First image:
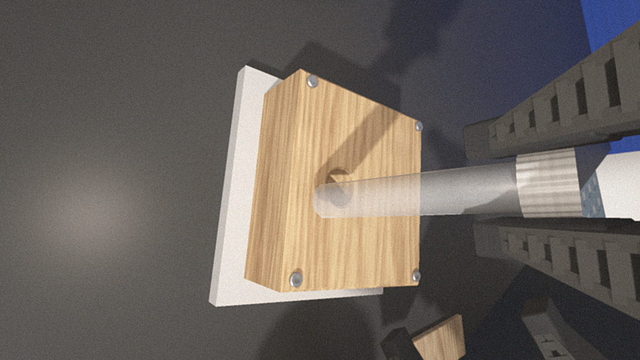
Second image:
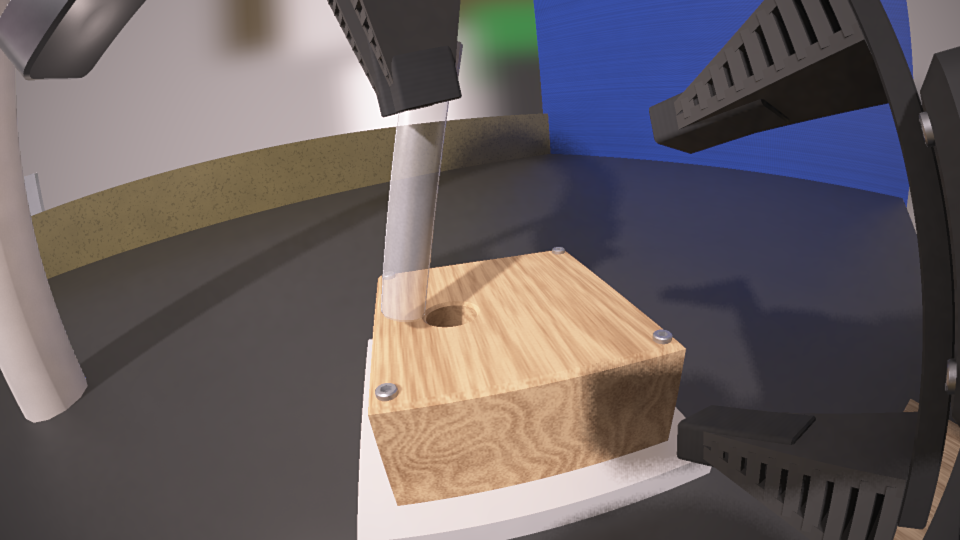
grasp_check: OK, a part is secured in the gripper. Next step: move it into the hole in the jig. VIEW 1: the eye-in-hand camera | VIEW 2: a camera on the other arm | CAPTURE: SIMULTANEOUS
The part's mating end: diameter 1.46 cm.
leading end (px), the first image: (322, 201)
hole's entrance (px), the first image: (341, 187)
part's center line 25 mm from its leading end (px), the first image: (372, 197)
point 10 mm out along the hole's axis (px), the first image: (355, 185)
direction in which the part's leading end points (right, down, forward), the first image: [-0.76, 0.10, 0.64]
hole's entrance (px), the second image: (450, 313)
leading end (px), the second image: (402, 314)
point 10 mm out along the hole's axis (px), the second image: (447, 287)
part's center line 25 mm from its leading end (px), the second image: (409, 239)
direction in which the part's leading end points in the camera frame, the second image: [-0.13, 0.96, 0.26]
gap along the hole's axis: 7 mm
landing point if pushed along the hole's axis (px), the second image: (406, 332)
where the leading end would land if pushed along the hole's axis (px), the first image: (313, 201)

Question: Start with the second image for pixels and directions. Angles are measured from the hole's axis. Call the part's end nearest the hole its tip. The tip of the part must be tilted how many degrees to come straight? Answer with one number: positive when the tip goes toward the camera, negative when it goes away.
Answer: -3°

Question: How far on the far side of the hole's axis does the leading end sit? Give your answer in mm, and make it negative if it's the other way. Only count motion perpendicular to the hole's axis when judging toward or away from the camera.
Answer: -9

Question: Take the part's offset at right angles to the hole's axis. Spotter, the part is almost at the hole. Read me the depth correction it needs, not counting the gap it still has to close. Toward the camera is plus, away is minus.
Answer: -9 mm

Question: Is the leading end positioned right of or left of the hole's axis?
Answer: left

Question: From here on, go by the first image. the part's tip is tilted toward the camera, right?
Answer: yes

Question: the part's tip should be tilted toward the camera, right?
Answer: no
